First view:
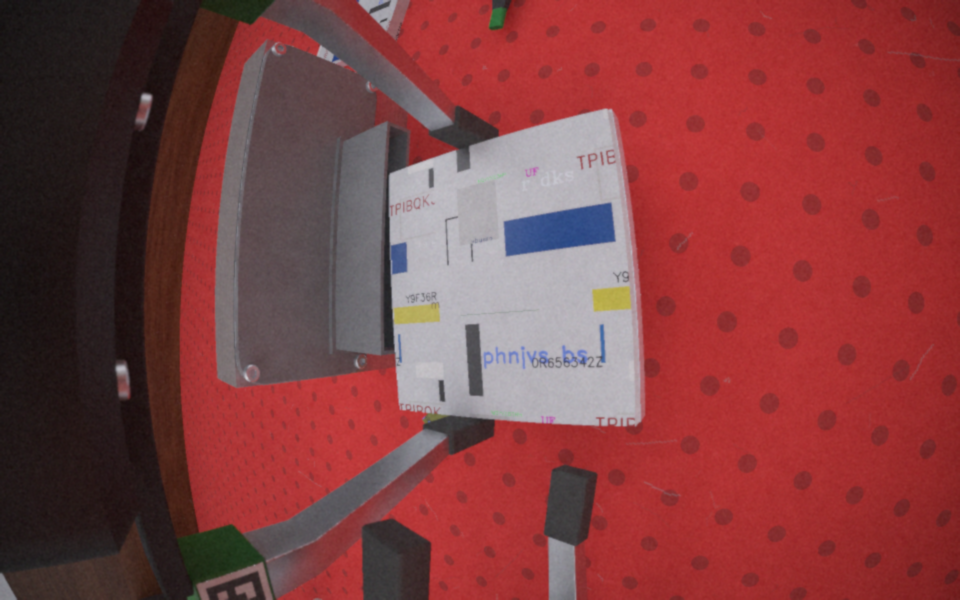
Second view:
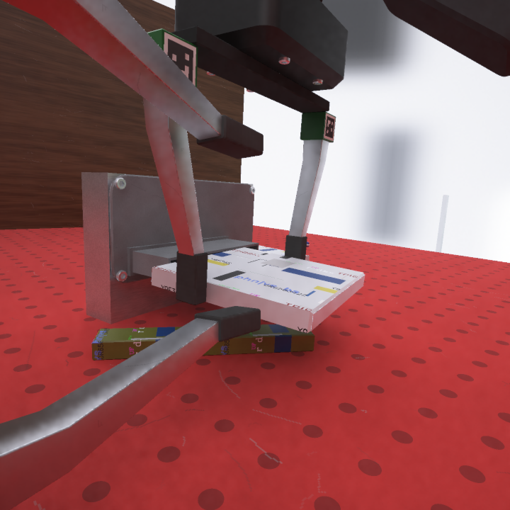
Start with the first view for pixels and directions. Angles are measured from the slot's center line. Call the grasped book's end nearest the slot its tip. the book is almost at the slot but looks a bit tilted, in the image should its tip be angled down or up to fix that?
its tip should be angled up.
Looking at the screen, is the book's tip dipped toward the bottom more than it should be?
Yes
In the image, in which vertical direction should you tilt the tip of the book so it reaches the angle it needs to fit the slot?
Up
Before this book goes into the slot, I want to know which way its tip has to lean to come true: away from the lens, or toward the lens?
Away from the lens
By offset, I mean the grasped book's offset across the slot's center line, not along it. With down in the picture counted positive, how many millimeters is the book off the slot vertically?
21 mm
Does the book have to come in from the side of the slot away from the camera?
No
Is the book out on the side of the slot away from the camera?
No
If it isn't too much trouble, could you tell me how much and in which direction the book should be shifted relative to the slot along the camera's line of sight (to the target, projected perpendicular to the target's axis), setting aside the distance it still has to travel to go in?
5 mm away from the camera
